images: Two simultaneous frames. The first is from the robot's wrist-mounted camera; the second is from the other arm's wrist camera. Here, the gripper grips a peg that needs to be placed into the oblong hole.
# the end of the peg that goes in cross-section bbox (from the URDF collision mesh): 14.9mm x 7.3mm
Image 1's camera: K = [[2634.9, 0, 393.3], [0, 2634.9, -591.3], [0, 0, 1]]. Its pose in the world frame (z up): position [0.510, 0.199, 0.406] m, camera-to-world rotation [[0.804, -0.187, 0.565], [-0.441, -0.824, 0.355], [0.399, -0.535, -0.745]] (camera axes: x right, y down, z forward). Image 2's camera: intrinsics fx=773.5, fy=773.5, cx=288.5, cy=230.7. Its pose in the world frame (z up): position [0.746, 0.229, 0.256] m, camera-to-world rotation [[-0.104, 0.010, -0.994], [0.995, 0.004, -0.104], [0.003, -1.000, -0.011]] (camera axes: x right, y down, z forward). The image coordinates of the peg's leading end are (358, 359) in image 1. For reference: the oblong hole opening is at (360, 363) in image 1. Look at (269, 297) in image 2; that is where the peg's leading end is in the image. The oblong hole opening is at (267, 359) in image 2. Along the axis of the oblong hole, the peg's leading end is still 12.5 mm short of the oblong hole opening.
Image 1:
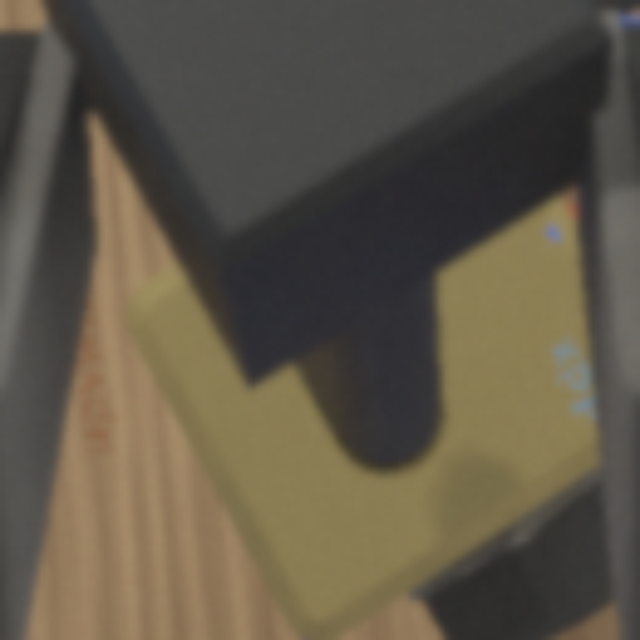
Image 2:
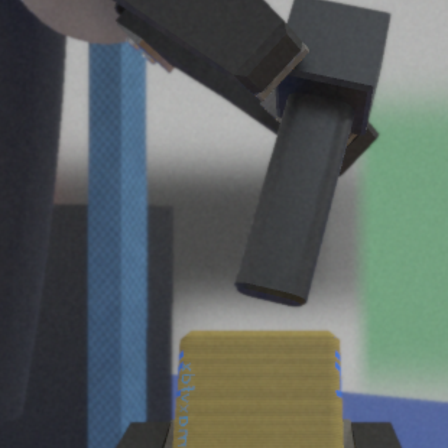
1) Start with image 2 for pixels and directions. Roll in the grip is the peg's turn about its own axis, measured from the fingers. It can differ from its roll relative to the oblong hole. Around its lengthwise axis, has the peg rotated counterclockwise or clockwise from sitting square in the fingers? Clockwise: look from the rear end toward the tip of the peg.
counterclockwise
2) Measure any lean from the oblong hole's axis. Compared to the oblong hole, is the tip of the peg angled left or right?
Left.
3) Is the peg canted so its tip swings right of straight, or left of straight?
Left
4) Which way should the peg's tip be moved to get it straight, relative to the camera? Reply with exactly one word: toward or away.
toward
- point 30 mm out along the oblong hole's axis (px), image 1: (359, 359)
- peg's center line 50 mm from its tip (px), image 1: (319, 75)
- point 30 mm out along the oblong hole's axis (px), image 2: (269, 219)
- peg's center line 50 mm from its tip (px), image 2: (327, 83)
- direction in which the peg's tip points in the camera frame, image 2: [-0.24, 0.91, -0.34]
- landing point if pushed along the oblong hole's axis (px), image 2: (268, 359)
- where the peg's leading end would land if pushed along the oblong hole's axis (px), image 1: (358, 361)
